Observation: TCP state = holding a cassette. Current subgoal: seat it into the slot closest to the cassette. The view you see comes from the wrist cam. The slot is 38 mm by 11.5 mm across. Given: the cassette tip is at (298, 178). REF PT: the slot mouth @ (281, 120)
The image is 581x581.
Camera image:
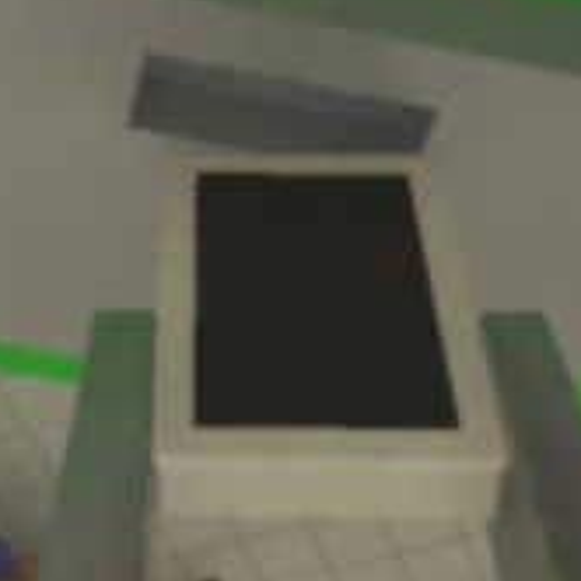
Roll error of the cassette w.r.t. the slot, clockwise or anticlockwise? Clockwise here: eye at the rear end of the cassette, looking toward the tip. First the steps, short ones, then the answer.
Across its tip, its midline runs from (172, 177) to (424, 178)
Matched to the slot, that would run from (175, 154) to (419, 201)
So it's rolled about 12° anticlockwise
Final answer: anticlockwise
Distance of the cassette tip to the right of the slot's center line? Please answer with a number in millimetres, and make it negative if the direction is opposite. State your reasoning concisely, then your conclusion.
Tip at (298, 178), slot at (281, 120)
Gap along the axis ≈ 3.9 mm
Pushed straight in, it lands at (297, 161)
Its miss has a component of 13.5 px to the right
Scale that way ≈ 7.76 px/mm
Offset = 13.5 / 7.76 = 1.7 mm
Final answer: +1.7
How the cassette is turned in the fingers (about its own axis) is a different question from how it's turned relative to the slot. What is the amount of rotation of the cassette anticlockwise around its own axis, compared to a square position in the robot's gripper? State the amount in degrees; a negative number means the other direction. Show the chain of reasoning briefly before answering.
Across its tip, its midline runs from (172, 177) to (424, 178)
Square in the fingers, that would run from (172, 177) to (424, 178)
So it's rolled about 0°
Final answer: 0
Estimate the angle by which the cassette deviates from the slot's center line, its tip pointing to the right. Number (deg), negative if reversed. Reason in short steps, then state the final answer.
Tip at (298, 178)
50 mm back along its center line: (322, 436)
If it were straight, that would be at (315, 457)
The difference has a component of 8.7 px to the right
At about 9.86 px/mm, that's 8.7 / 9.86 = 0.9 mm
Its rear end leans asin(0.9 / 50) = 1° that way, so its tip points to the left
Final answer: -1
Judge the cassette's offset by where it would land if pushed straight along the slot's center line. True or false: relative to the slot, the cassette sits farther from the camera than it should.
True
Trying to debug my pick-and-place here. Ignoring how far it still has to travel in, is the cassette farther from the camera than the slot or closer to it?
Farther
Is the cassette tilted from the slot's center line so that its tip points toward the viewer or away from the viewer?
away
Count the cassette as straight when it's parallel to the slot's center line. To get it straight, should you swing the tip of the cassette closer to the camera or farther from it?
closer
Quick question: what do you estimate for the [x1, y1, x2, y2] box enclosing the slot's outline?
[128, 53, 438, 183]
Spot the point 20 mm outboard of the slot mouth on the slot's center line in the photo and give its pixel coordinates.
(285, 212)
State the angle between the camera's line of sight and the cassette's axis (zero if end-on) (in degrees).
32°
